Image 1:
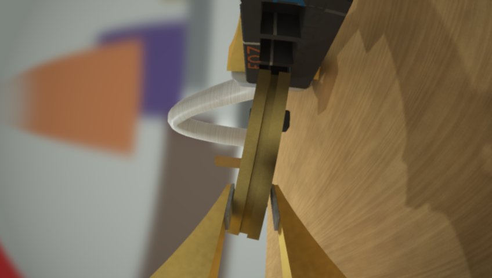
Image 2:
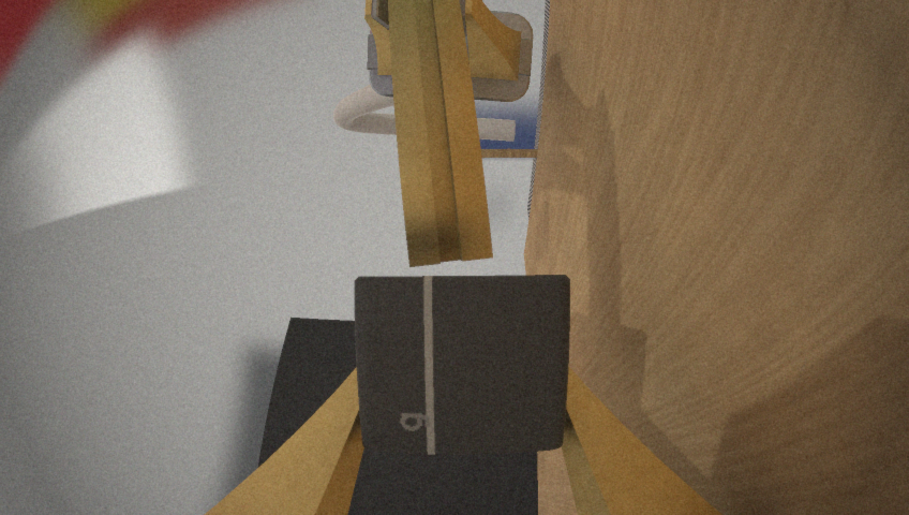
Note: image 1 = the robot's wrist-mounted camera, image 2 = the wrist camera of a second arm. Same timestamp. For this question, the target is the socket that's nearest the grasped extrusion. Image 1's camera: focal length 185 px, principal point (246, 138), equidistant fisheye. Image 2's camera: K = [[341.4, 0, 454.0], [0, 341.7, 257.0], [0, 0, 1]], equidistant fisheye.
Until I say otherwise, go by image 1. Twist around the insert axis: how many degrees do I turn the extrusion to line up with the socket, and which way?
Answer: 6°, clockwise
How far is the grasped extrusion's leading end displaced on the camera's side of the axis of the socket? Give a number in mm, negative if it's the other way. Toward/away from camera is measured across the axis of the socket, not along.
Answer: 2.1
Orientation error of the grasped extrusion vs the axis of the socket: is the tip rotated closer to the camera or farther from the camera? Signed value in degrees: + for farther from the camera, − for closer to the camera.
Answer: -6
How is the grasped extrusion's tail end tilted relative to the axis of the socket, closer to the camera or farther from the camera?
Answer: farther
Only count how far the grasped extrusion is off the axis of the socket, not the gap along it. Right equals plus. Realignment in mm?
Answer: -0.8 mm
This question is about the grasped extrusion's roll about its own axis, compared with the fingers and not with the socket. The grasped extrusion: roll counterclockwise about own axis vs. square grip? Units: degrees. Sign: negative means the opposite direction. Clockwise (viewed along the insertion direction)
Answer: 7
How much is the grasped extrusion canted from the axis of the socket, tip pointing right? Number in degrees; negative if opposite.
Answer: 6
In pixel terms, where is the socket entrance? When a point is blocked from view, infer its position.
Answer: (274, 74)
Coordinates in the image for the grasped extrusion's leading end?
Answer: (275, 77)
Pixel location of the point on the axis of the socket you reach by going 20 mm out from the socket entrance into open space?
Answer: (272, 100)
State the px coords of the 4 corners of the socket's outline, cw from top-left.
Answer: (259, 64), (292, 67), (286, 83), (258, 80)
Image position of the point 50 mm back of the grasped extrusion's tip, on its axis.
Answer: (261, 151)
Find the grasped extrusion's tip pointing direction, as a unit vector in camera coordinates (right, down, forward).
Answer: [0.20, -0.98, 0.10]
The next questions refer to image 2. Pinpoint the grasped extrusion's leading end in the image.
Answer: (449, 260)
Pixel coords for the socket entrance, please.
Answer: (446, 276)
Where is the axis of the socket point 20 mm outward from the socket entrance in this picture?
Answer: (445, 199)
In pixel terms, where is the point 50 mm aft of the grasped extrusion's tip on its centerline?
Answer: (430, 84)
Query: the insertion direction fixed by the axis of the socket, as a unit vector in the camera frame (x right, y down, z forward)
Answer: [0.01, 1.00, -0.06]
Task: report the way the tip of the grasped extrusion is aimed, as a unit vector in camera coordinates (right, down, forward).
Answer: [0.11, 0.99, 0.05]
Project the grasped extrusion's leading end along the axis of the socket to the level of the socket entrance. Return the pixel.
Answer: (449, 276)
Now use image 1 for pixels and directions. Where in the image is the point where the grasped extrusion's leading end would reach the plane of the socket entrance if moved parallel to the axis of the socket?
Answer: (275, 72)
